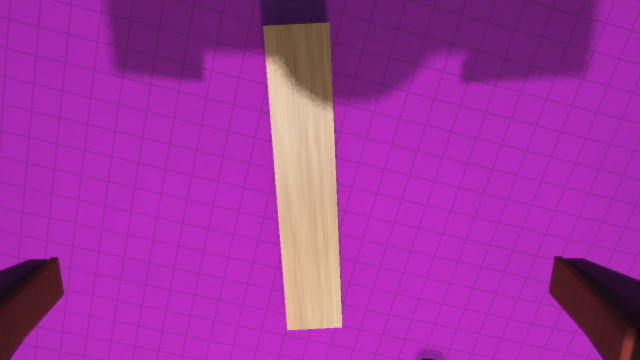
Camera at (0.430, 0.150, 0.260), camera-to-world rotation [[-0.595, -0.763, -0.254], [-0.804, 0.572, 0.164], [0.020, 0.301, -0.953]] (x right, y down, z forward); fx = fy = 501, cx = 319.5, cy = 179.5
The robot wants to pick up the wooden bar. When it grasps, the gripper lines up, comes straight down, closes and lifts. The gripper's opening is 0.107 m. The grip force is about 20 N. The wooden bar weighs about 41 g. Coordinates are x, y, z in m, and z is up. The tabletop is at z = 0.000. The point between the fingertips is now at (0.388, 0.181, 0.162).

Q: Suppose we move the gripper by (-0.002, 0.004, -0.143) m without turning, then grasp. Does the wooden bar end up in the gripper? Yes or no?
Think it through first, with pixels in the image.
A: Open fingertips: (196, 141) and (413, 142)
Their height above the table: 0.018 m
Way in: clear.
Between the pads: nothing. They close 0.005 m short of it.
Answer: No

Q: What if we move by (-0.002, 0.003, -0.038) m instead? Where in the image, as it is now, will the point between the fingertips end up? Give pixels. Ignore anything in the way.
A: (304, 224)

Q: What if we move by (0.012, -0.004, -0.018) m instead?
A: (292, 193)
